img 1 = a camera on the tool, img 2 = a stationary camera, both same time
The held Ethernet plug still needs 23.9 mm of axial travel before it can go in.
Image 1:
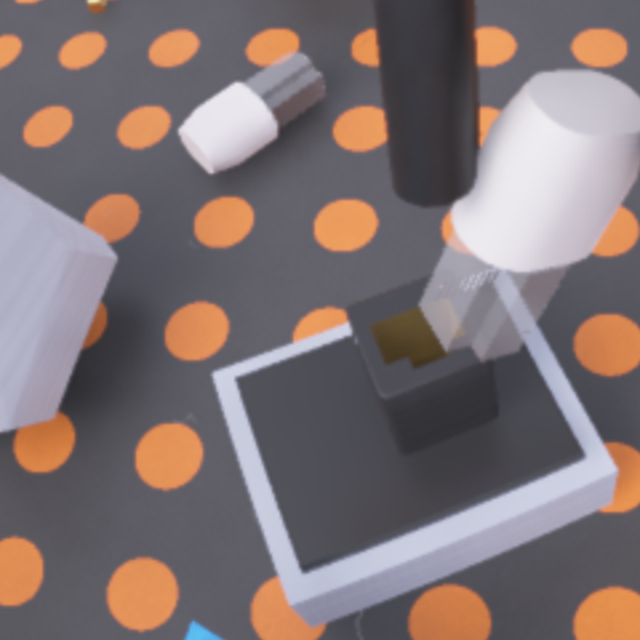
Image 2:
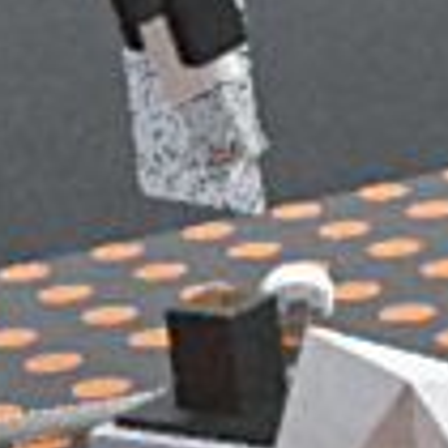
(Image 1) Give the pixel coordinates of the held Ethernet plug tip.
[474, 320]
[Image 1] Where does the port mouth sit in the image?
[417, 330]
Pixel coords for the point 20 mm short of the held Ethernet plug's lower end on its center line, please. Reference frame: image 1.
[541, 194]
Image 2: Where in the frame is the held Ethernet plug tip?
[239, 161]
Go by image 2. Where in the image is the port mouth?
[220, 300]
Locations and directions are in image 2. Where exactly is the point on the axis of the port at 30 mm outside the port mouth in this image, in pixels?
[204, 151]
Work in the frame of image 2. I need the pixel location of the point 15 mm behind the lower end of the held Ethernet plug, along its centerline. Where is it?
[207, 93]
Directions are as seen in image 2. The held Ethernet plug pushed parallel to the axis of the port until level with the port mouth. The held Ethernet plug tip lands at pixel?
[252, 277]
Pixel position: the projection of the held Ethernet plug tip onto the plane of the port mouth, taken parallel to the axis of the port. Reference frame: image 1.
[485, 410]
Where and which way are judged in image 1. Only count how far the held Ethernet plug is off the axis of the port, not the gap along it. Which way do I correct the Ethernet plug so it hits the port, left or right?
left
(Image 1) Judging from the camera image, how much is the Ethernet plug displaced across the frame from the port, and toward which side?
7.4 mm toward the right
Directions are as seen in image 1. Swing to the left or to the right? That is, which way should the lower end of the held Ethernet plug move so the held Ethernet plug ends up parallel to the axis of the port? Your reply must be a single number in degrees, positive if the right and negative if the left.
+24
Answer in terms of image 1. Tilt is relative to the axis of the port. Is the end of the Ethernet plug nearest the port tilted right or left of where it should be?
left
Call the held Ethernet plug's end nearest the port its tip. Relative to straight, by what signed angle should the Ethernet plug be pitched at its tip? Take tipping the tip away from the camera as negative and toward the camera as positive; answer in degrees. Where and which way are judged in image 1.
-7°
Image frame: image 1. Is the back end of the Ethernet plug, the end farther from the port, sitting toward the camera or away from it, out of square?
Away from it
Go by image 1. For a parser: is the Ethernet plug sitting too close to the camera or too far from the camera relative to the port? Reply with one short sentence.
It is too close to the camera.
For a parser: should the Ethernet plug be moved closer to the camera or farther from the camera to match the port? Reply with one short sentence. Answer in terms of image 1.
It should be moved farther from the camera.
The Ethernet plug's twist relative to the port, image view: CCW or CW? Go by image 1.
CCW
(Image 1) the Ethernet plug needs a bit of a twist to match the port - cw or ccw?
cw
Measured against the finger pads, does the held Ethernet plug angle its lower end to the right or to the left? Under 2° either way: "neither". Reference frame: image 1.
left
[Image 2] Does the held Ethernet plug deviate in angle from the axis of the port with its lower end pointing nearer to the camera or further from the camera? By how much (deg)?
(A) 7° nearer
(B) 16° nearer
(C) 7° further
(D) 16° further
B
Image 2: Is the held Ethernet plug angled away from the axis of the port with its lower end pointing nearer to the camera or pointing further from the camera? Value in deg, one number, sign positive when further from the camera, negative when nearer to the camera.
-16
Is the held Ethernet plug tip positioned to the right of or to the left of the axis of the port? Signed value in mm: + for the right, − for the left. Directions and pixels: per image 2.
+6.7
